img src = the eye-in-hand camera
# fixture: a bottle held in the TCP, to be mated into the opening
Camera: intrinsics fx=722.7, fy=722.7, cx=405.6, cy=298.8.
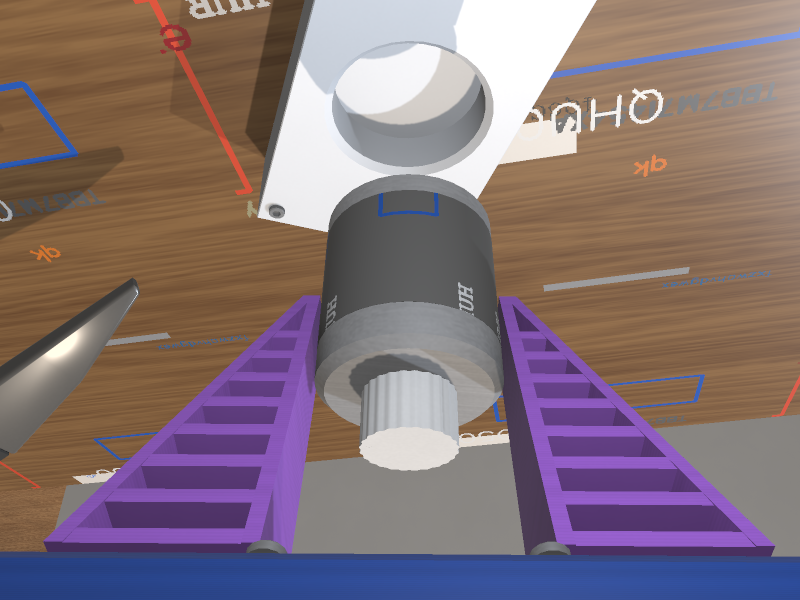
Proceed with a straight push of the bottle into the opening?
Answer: Yes. It's lined up and straight, so push it straight in.
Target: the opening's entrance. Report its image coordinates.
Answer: [409, 115]
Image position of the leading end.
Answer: [409, 227]
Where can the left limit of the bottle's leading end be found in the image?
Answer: [338, 228]
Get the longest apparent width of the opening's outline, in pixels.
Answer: 154
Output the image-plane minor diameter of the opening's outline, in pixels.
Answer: 123
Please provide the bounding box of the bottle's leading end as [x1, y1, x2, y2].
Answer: [337, 174, 480, 273]
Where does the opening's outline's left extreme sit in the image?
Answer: [332, 117]
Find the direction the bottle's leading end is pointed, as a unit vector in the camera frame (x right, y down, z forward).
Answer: [0.00, -0.80, 0.60]
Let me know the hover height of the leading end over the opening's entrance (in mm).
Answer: 42.0
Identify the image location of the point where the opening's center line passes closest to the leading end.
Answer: [412, 229]
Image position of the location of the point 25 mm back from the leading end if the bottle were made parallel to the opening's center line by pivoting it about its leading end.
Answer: [411, 312]
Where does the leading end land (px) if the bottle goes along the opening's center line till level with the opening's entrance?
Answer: [405, 113]
